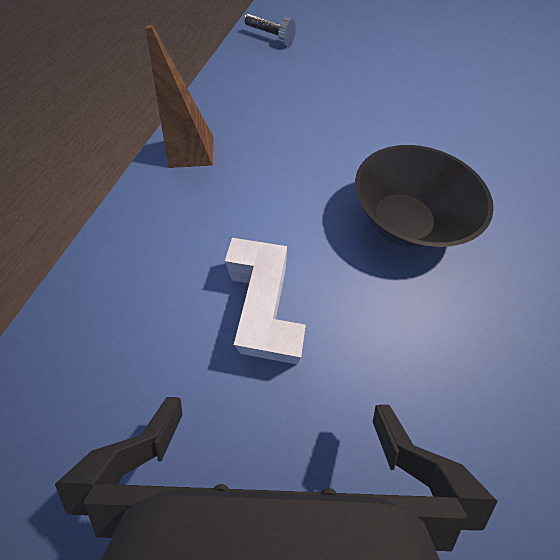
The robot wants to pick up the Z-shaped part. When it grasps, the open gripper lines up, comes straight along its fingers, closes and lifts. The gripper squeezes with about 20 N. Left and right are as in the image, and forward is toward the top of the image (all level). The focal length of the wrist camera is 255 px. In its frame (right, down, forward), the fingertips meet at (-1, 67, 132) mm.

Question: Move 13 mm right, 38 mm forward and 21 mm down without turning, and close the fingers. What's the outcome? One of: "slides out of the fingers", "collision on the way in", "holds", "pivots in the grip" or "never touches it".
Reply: holds

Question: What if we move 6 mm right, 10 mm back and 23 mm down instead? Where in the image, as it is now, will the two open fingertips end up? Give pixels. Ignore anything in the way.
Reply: (202, 425) and (373, 431)

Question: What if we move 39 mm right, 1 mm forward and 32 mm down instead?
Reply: (260, 404) and (417, 409)
